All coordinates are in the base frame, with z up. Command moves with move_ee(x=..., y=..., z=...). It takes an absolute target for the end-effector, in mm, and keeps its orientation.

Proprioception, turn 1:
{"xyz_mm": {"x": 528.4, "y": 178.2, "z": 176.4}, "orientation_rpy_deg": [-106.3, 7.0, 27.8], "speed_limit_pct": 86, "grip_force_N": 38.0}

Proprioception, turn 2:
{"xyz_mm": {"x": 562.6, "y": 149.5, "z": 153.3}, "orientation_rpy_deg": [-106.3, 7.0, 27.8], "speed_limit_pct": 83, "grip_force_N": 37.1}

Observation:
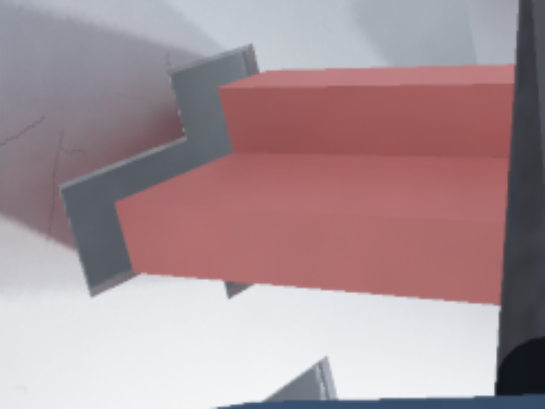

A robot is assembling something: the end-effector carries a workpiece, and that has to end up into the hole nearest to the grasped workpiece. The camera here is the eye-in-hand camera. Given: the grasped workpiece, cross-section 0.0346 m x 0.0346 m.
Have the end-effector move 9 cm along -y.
move_ee(x=562.6, y=59.5, z=153.3)
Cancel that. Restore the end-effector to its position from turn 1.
move_ee(x=528.4, y=178.2, z=176.4)
